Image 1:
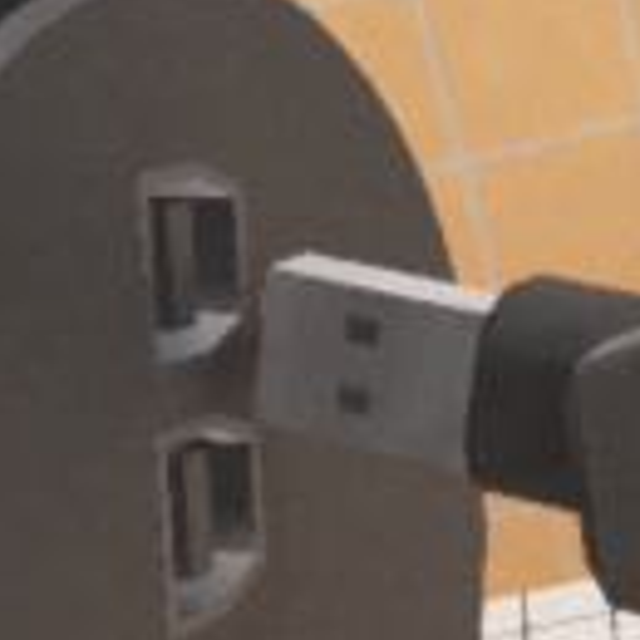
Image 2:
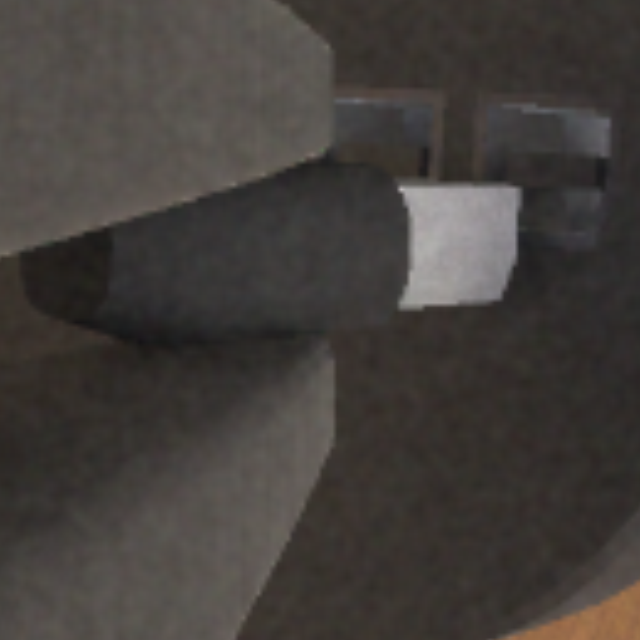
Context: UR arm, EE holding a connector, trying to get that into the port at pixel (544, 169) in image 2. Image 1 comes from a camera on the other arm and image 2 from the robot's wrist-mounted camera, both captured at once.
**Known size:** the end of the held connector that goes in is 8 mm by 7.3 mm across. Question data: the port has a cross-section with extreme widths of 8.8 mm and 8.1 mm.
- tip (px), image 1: (289, 330)
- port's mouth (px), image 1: (196, 267)
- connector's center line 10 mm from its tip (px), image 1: (466, 370)
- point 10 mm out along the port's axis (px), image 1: (374, 269)
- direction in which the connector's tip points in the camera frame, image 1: [-0.90, -0.20, 0.39]
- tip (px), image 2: (469, 239)
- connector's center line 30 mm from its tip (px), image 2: (127, 252)
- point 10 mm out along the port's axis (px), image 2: (475, 163)
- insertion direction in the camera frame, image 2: [0.46, 0.12, 0.88]
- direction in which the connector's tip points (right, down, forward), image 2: [0.62, 0.08, 0.78]
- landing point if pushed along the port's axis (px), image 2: (486, 240)
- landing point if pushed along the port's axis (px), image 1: (249, 328)

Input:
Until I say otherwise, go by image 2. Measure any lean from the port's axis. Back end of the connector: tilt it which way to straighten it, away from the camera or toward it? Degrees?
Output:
Toward the camera, 11.0°

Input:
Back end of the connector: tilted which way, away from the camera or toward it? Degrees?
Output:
Away from the camera, 11.0°

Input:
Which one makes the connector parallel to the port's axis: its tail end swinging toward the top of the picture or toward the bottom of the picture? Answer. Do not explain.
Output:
up

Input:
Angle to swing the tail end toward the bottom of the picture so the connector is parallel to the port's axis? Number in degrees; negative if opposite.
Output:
-2.3

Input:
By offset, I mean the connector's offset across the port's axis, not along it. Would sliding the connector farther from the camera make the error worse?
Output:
Yes

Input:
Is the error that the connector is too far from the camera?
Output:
Yes

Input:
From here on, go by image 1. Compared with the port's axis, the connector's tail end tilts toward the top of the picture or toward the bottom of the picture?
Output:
down

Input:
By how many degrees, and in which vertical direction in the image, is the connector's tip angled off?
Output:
10.4° up
